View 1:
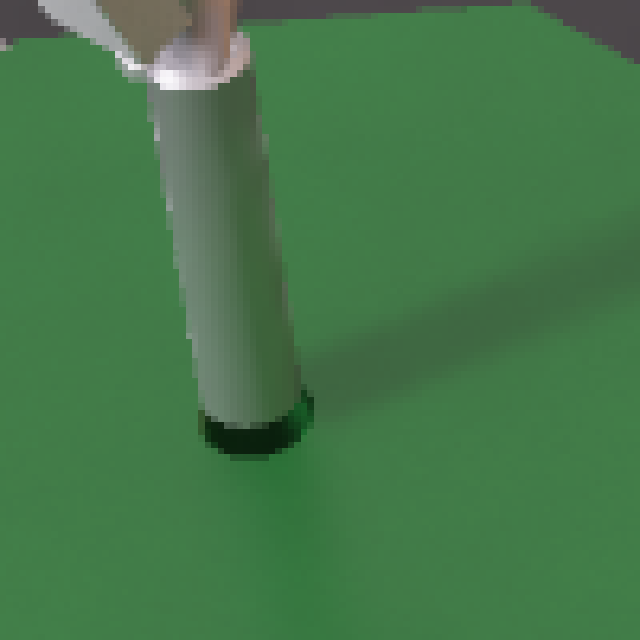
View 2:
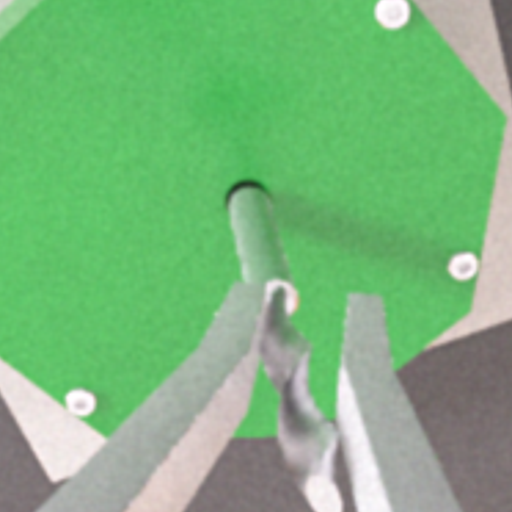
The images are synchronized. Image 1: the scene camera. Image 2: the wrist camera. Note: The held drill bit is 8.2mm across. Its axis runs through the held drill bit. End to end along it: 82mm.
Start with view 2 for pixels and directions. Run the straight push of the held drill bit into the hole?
Yes. It's lined up and straight, so push it straight in.
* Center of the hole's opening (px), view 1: (256, 415)
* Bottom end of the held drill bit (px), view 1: (252, 398)
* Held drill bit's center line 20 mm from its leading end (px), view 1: (222, 215)
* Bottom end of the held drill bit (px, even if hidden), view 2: (249, 204)
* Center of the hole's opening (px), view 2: (247, 200)
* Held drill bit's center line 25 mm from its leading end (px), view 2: (265, 268)
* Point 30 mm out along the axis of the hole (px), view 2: (267, 277)
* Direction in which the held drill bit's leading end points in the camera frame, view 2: [-0.15, -0.43, 0.89]
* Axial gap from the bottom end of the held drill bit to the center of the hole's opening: 2.0 mm
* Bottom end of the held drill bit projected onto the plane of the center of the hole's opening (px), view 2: (247, 199)
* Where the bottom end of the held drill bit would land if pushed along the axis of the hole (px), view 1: (255, 415)
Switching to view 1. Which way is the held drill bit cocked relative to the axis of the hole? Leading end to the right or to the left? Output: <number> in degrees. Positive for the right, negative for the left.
-0.1
